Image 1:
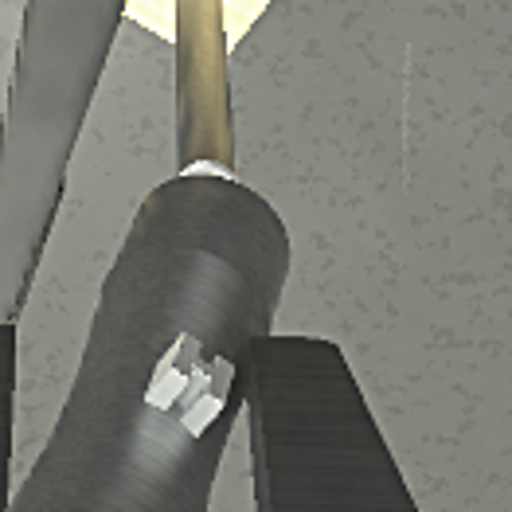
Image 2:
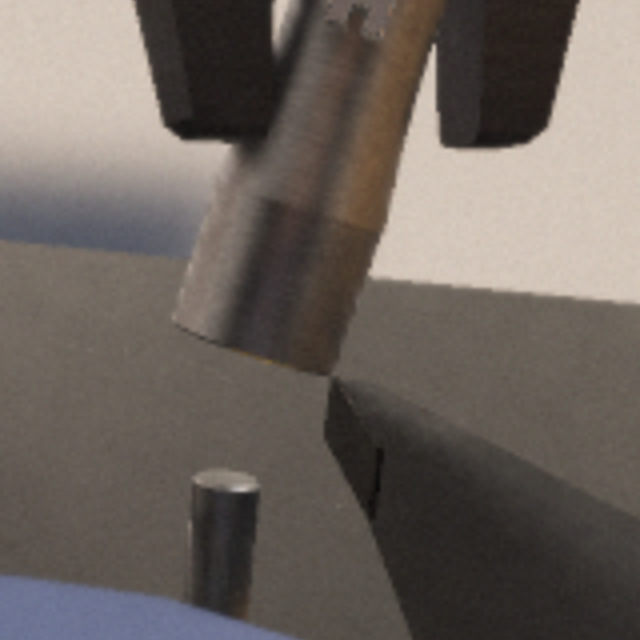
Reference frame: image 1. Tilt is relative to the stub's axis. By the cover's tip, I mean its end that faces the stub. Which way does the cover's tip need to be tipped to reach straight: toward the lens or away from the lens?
Toward the lens, by 4°.
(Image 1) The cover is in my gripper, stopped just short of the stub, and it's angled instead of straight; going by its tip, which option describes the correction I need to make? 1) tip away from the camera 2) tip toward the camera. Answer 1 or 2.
2
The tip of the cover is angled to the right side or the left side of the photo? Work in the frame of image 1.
It is angled to the right side.
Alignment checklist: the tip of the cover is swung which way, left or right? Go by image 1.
right
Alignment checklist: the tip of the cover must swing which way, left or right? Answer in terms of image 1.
left
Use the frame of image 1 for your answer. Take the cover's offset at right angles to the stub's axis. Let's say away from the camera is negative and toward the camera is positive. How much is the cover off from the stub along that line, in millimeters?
+2.4 mm
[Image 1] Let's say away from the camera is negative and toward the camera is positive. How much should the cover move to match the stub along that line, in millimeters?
-2.4 mm
